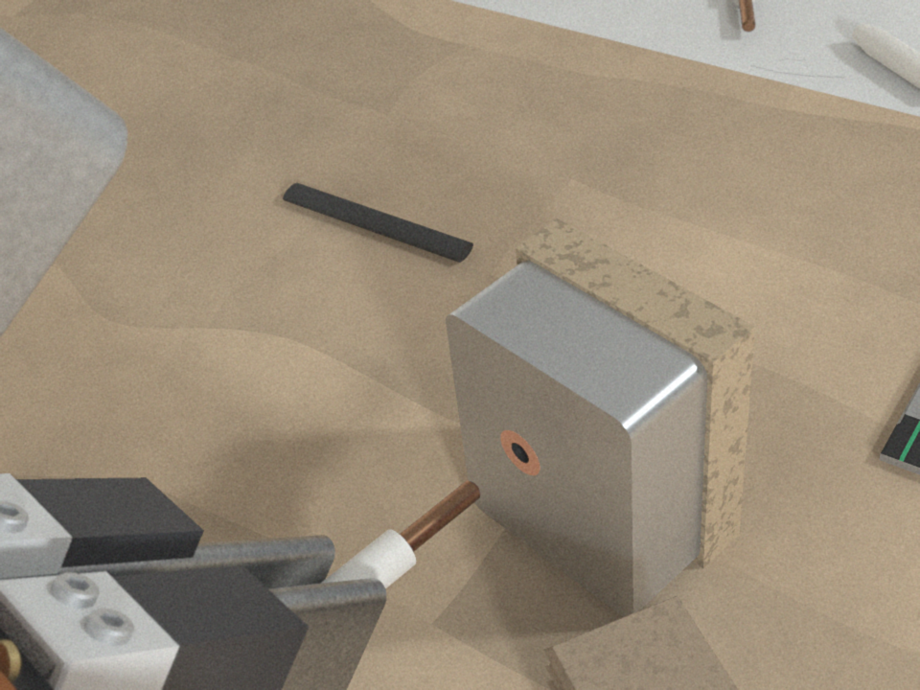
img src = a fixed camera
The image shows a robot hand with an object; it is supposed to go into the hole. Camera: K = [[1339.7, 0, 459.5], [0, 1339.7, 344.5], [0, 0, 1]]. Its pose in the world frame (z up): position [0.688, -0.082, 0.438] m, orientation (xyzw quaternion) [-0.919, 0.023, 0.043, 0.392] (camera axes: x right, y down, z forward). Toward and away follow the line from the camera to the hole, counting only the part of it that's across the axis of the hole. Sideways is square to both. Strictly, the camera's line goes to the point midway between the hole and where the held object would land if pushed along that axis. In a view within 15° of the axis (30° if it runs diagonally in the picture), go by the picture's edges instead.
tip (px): (474, 487)
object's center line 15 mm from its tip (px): (413, 537)
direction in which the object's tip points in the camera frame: [0.72, -0.53, 0.45]
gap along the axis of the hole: 11.5 mm
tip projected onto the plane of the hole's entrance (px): (519, 451)
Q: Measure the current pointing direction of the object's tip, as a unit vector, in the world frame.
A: [0.73, 0.69, 0.00]
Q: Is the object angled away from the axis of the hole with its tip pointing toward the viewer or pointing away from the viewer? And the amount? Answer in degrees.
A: 0°
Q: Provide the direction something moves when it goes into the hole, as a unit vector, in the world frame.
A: [0.73, 0.69, 0.00]
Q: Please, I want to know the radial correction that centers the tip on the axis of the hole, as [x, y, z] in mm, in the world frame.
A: [0.1, -0.1, -0.2]
